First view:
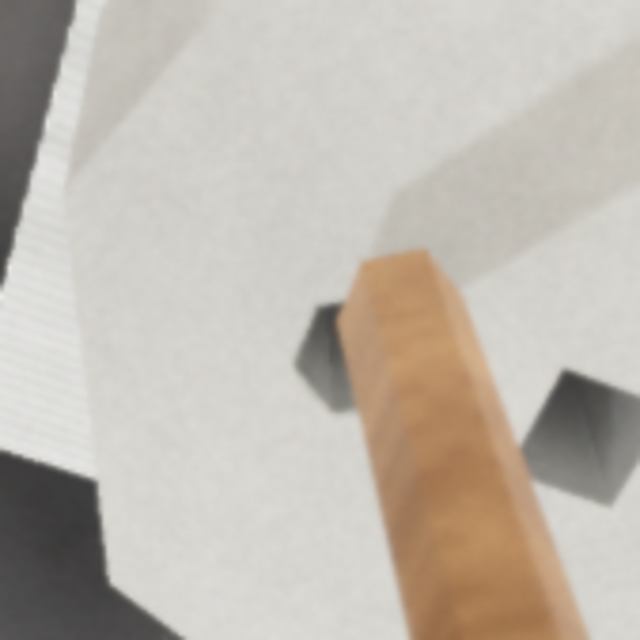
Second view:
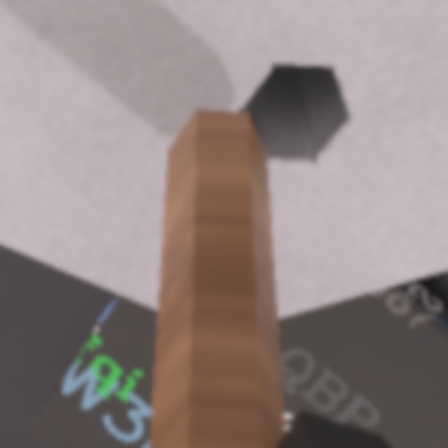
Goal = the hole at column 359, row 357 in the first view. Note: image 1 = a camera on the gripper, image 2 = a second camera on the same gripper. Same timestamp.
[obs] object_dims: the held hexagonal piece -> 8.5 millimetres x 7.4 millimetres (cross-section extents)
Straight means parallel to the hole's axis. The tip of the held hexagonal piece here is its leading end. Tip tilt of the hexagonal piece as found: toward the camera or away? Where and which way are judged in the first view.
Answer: As found, the tip is tilted 2° away from the camera.
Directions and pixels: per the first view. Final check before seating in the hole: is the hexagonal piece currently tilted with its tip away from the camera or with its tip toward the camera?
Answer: It is tilted with its tip 2° away from the camera.
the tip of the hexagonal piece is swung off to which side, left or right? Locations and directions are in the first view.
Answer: left
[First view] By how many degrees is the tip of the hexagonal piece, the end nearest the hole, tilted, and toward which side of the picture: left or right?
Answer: 4° to the left
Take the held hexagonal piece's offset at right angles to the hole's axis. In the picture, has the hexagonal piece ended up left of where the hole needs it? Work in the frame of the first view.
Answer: No
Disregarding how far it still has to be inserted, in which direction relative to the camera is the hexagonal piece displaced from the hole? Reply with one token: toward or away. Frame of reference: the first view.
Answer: toward
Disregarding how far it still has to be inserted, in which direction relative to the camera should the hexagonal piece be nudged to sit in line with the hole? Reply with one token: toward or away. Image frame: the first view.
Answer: away
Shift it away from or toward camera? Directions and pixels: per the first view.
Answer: Away
